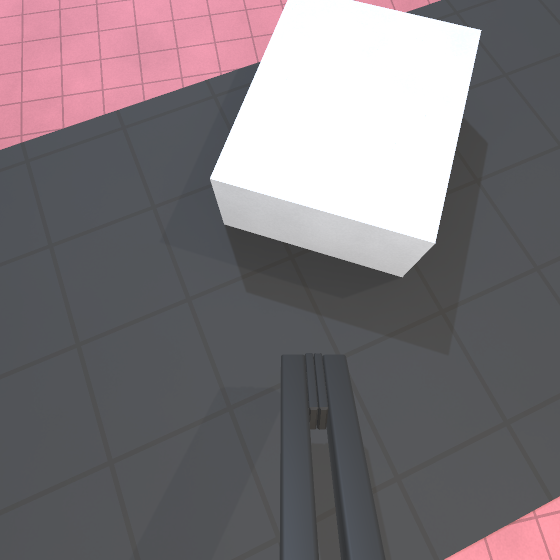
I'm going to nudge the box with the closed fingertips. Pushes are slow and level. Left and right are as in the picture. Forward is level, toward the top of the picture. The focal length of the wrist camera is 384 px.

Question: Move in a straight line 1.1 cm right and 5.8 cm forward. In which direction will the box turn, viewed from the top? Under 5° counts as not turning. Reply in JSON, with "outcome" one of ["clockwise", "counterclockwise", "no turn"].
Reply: {"outcome": "no turn"}
